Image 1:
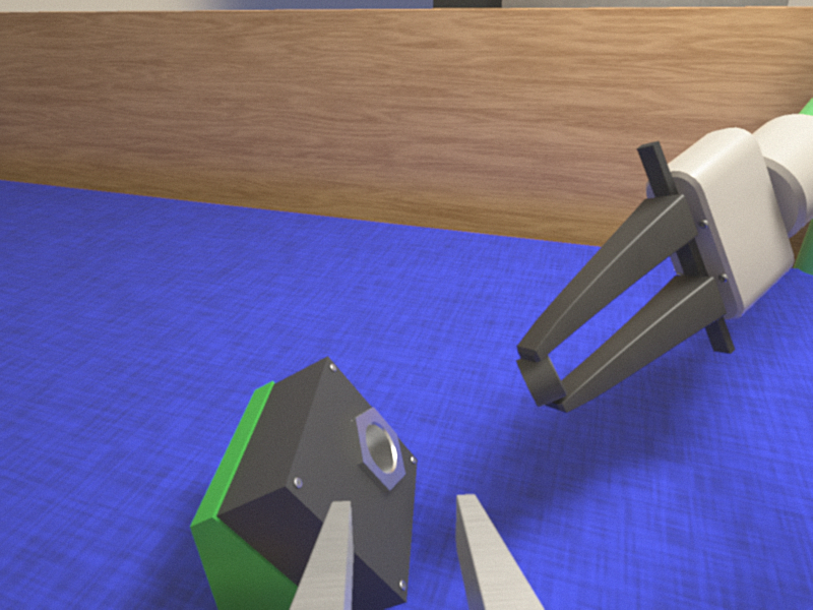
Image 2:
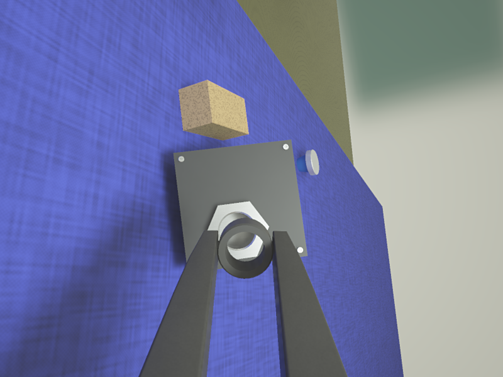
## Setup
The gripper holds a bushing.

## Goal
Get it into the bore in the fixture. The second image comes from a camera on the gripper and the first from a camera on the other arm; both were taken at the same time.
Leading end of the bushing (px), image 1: (526, 383)
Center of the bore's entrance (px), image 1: (381, 447)
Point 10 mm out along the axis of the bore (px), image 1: (396, 440)
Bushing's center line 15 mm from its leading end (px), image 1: (554, 371)
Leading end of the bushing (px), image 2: (245, 243)
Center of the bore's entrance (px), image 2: (237, 230)
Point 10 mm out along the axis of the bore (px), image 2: (238, 231)
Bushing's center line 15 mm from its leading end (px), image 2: (245, 251)
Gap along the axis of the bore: 88.6 mm
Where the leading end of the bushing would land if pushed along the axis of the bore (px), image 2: (236, 232)
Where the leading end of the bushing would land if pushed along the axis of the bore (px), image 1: (382, 446)
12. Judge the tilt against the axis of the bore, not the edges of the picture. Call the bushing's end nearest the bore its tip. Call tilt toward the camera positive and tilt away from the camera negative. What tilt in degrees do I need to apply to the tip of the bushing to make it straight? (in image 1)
-9.5°
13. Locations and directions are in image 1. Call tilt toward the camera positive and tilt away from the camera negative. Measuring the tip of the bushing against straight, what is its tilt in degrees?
+9.5°
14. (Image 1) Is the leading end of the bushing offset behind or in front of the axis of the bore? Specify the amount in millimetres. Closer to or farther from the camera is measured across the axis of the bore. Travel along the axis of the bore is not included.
Behind, 1.3 mm
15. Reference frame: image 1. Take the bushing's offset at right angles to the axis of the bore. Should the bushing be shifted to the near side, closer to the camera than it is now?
Yes
